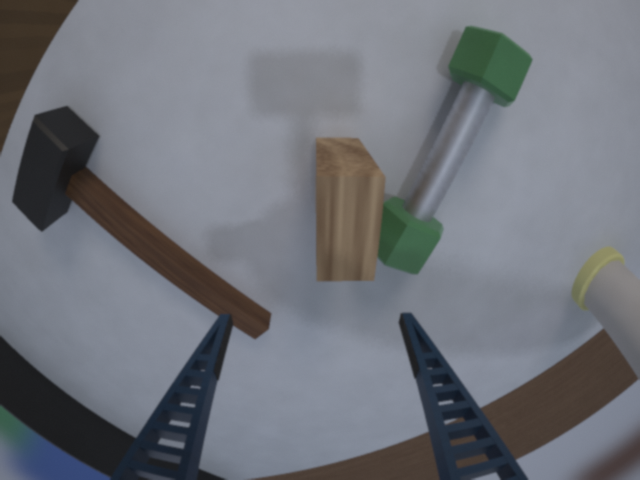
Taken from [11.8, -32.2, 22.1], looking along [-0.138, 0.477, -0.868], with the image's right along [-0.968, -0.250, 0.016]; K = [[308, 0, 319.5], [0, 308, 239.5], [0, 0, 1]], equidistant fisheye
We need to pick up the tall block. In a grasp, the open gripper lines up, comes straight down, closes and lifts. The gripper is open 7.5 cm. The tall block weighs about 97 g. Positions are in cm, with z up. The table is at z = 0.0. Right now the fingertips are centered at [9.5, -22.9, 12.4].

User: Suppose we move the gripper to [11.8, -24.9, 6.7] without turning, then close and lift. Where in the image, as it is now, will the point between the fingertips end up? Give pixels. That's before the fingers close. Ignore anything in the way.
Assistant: [283, 213]

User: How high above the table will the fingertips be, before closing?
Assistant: 6.7 cm

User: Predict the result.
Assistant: A finger hits the tall block on the way in.

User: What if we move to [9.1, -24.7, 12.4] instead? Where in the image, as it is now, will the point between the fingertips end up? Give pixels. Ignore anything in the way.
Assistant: [335, 291]

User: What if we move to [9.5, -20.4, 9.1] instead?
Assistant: [304, 310]
